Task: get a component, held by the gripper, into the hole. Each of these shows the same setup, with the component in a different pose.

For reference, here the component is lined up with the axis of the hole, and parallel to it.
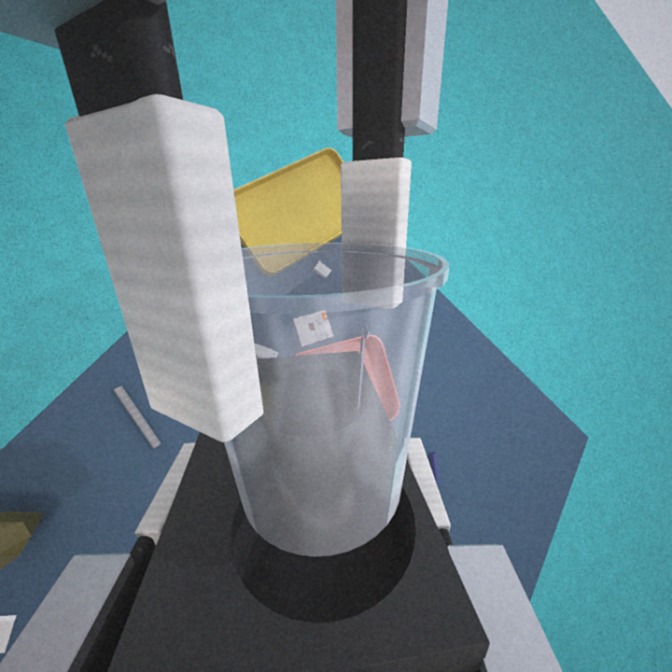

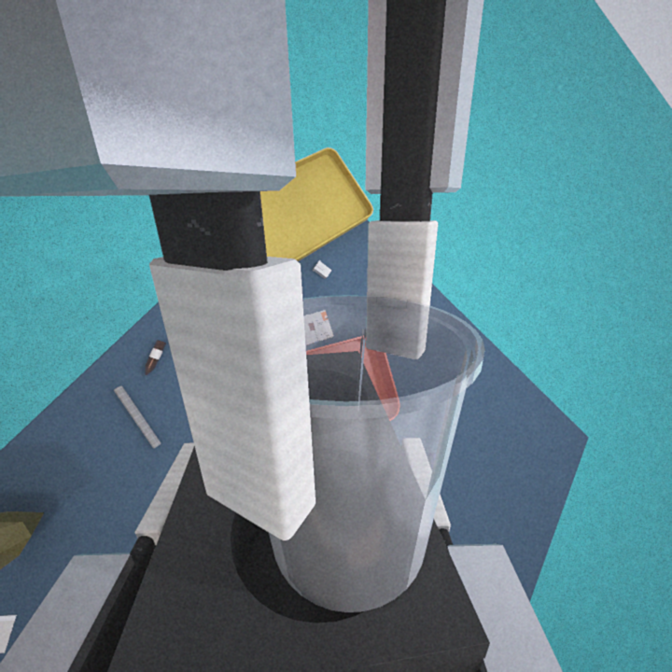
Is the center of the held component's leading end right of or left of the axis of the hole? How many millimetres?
right, 6.6 mm
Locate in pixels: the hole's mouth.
[323, 513]
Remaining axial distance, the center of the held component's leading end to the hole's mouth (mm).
0.3 mm

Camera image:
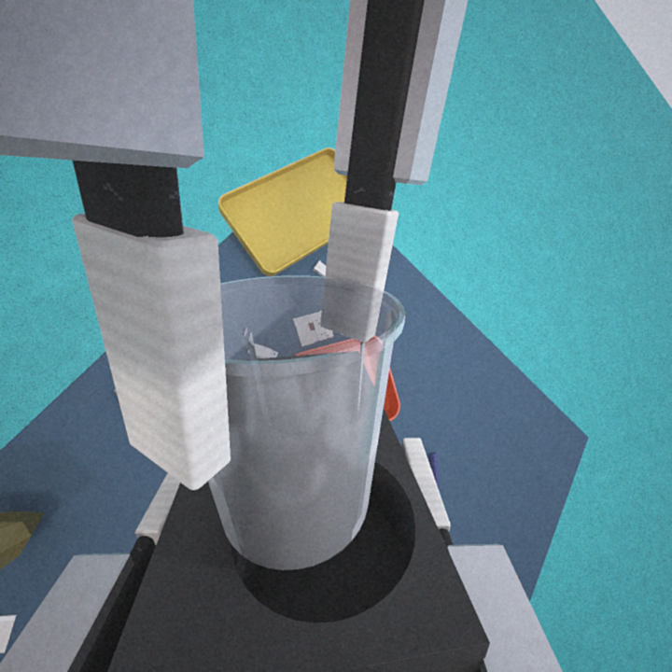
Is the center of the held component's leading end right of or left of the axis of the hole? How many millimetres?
left, 7.1 mm
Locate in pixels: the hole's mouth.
[323, 513]
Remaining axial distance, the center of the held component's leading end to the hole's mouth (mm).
4.2 mm

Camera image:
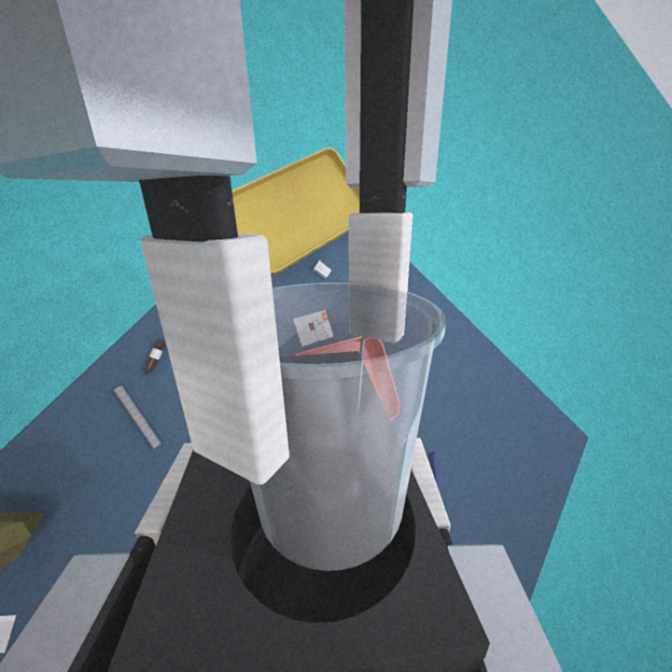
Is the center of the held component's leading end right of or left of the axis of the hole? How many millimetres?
right, 2.3 mm
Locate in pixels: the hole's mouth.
[323, 513]
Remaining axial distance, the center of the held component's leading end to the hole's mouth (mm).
2.0 mm

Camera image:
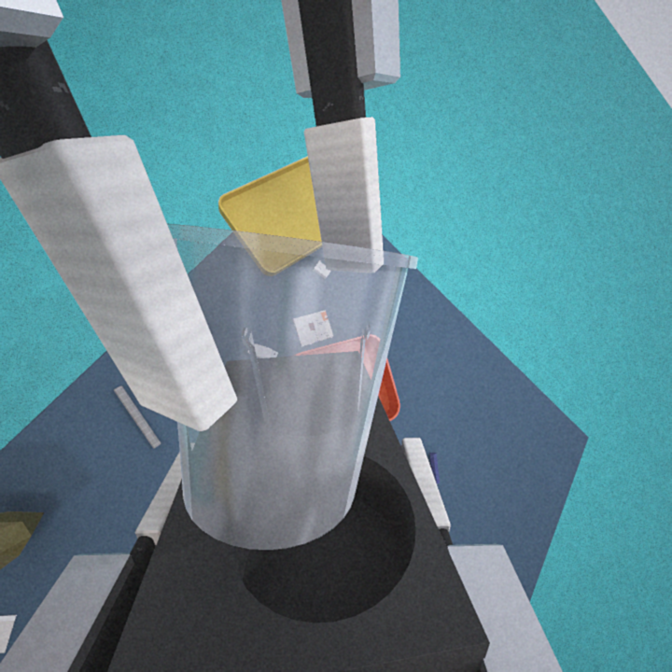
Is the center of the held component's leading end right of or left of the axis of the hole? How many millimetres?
left, 11.9 mm
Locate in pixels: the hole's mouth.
[323, 513]
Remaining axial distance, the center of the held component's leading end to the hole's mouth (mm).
17.3 mm

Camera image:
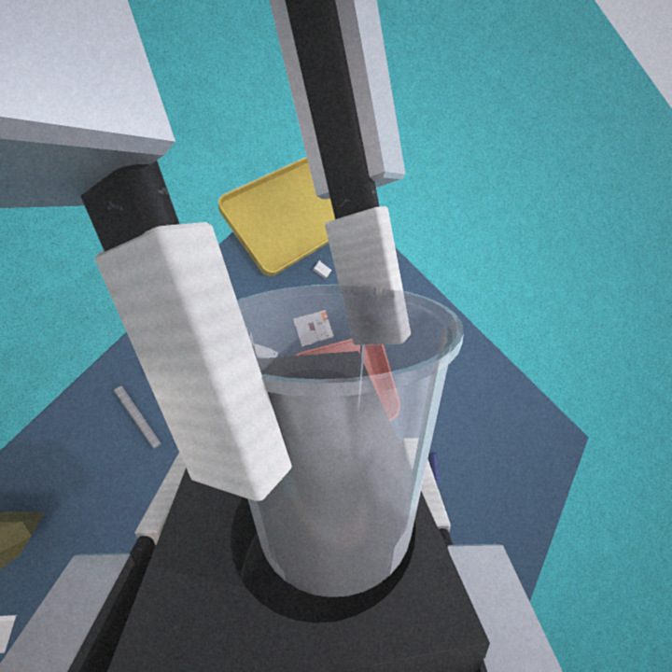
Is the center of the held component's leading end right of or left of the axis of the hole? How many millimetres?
right, 3.1 mm
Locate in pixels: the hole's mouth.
[323, 513]
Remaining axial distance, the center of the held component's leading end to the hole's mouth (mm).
2.9 mm

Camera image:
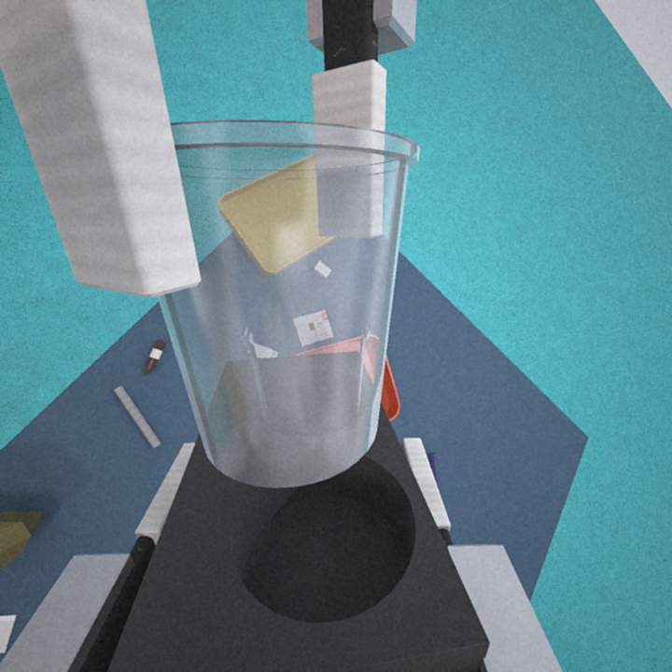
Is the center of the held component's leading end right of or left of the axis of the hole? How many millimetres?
left, 6.1 mm
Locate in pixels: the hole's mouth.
[323, 513]
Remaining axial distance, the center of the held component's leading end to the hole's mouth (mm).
31.2 mm

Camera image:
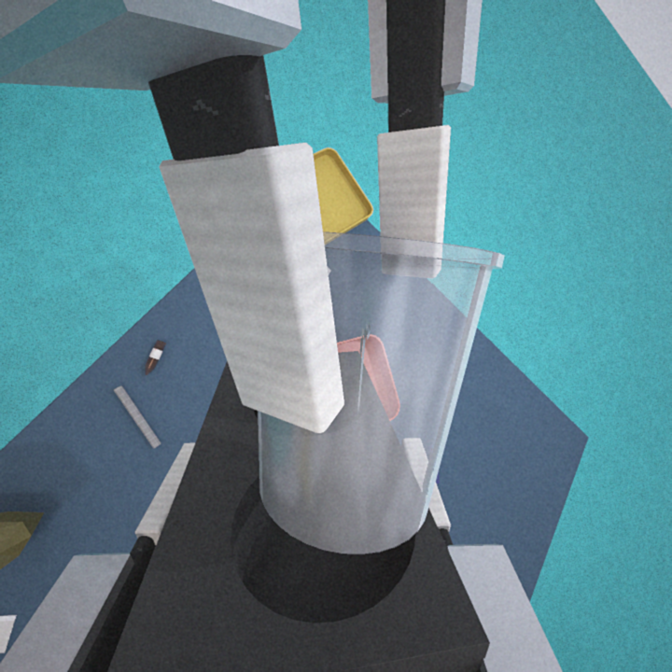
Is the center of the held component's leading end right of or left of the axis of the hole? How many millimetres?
right, 5.5 mm
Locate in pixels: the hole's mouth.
[323, 513]
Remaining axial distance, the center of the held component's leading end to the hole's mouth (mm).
16.2 mm
